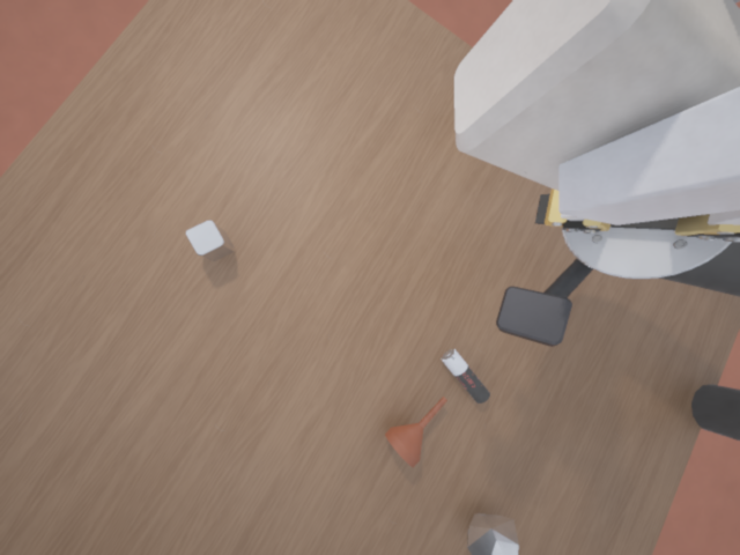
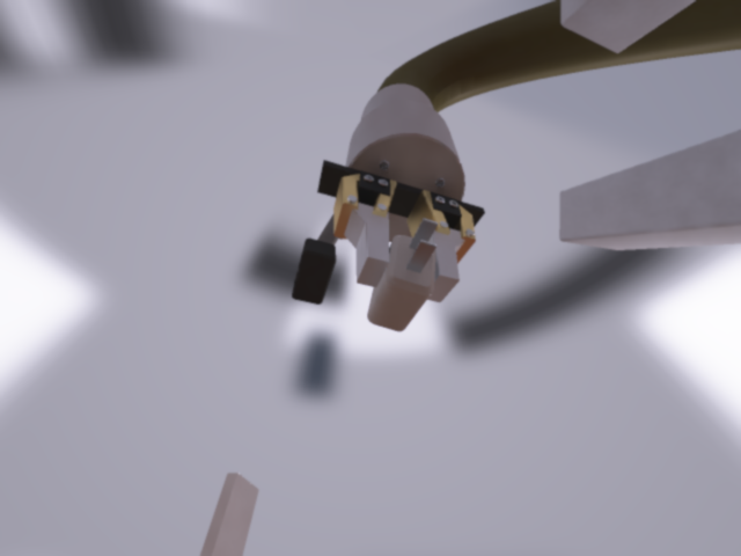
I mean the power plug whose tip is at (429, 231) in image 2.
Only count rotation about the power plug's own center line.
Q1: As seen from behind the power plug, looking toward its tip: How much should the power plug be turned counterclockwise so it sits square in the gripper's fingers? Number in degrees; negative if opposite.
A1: -7
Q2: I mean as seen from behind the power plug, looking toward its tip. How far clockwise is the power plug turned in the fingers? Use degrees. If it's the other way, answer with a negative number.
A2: -7
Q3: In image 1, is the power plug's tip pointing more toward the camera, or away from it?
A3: Away
